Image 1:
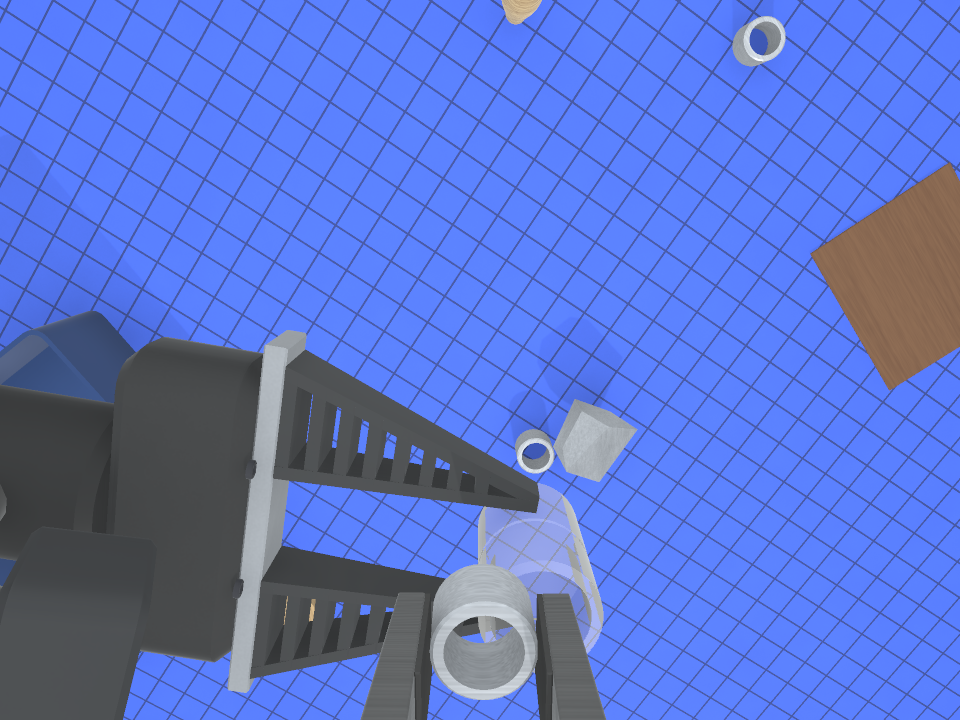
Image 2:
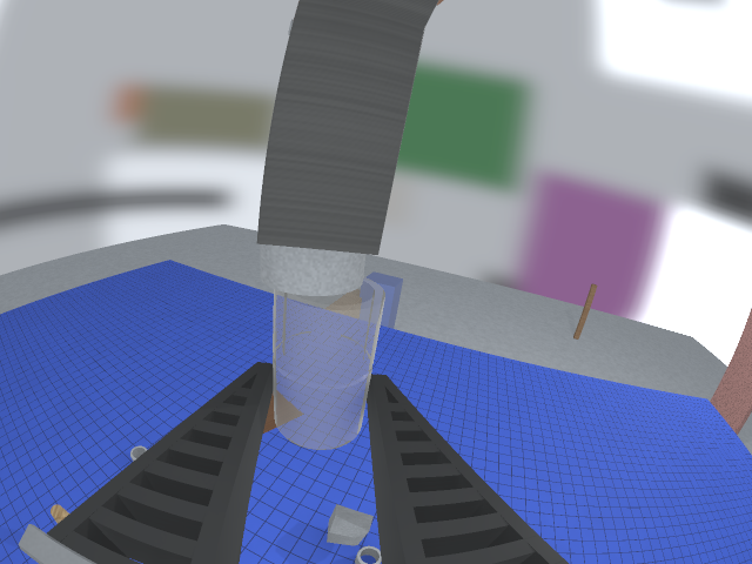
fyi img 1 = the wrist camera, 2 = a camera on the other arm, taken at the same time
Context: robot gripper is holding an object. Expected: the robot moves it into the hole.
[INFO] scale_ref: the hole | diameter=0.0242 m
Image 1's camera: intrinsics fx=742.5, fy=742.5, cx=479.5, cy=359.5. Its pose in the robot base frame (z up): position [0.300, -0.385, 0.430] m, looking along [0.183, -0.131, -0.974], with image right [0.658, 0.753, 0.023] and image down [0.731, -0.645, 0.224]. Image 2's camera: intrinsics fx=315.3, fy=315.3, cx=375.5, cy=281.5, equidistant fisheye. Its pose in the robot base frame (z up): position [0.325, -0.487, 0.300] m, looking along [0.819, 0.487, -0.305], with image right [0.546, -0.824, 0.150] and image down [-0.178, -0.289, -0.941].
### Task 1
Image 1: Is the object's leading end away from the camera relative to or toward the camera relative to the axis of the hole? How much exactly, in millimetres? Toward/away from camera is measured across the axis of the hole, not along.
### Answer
8 mm toward

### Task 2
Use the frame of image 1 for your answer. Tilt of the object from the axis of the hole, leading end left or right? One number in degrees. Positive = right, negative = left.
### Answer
-1.2

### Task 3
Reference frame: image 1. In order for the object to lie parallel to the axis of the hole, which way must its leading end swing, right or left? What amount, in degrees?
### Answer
1.2 degrees right

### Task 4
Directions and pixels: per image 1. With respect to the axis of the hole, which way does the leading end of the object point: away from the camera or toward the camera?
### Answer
Away

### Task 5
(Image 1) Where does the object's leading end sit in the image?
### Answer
(482, 609)

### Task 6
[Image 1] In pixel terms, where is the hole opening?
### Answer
(540, 617)

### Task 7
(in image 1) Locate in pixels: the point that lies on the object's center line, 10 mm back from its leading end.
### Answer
(483, 633)

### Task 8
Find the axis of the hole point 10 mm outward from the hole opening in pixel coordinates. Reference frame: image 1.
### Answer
(544, 642)

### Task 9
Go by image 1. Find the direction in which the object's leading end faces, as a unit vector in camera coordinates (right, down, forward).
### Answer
[-0.02, -0.19, 0.98]

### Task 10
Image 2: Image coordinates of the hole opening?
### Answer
(330, 286)

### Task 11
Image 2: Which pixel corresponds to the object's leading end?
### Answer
(311, 276)

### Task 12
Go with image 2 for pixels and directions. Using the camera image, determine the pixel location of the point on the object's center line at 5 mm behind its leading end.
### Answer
(312, 254)

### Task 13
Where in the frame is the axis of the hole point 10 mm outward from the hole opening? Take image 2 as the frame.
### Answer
(334, 249)

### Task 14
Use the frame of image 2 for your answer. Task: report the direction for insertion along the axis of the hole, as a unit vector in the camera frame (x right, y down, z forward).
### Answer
[-0.15, 0.93, 0.32]

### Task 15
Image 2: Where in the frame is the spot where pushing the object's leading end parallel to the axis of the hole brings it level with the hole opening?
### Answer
(308, 307)

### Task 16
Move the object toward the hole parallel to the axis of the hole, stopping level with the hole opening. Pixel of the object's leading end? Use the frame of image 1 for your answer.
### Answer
(481, 592)
